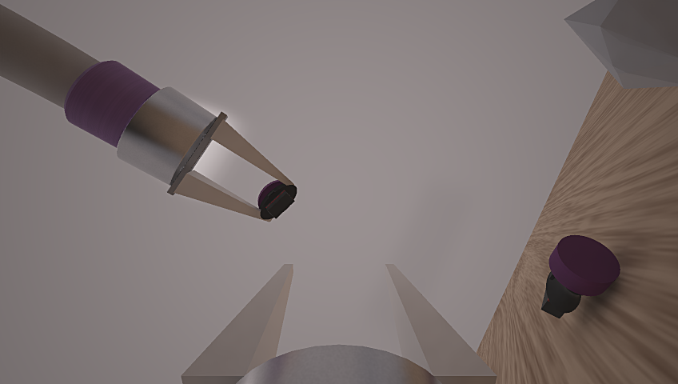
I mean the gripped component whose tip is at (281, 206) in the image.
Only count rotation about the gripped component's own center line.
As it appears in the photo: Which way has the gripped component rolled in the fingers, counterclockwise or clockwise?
clockwise

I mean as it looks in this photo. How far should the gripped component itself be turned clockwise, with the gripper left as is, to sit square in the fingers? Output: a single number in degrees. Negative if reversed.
-14.0
